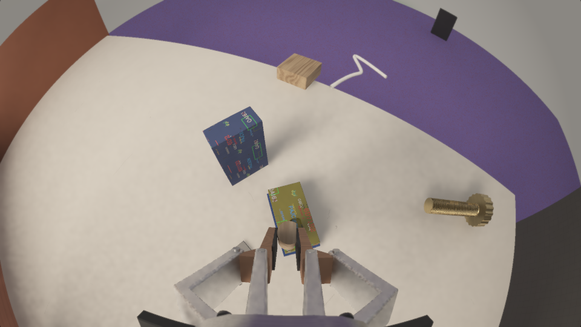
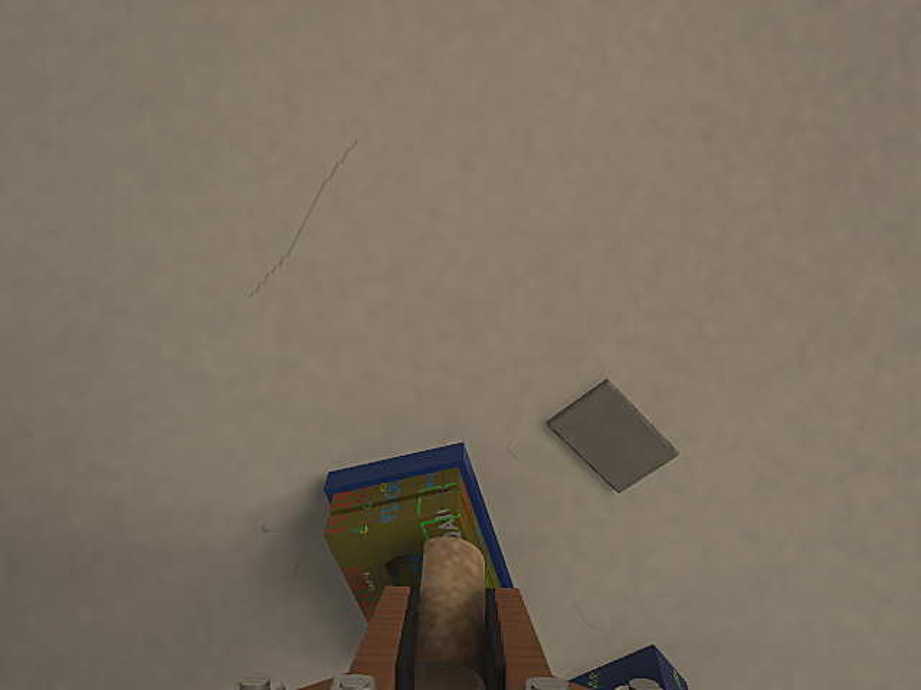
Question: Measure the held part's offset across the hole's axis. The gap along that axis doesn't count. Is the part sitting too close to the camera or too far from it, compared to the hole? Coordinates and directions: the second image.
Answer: Too close
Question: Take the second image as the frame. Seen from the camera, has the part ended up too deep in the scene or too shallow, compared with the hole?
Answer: Too shallow
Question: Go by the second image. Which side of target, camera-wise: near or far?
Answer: Near.
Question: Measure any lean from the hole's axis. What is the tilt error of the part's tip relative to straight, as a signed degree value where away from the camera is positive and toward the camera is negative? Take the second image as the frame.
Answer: -2°
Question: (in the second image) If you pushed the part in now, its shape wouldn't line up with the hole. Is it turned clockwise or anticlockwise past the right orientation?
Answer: It's turned clockwise past it.
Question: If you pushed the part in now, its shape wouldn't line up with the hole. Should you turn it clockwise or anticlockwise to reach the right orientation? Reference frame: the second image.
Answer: Turn it anticlockwise.
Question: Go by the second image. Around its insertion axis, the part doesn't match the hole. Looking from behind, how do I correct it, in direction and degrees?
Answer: Counter-clockwise by 17°
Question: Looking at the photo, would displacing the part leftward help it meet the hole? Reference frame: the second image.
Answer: Yes
